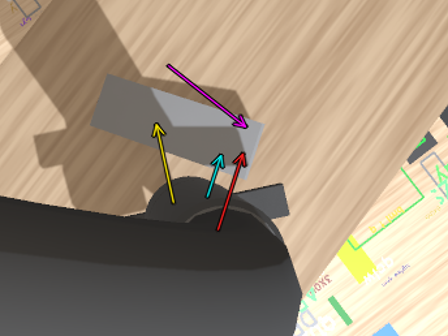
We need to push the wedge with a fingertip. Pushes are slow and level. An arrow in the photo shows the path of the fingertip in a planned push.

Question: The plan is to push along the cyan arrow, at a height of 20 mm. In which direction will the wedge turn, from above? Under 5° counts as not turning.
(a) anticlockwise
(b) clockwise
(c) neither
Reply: a

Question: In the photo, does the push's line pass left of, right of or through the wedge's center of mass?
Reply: Right of it
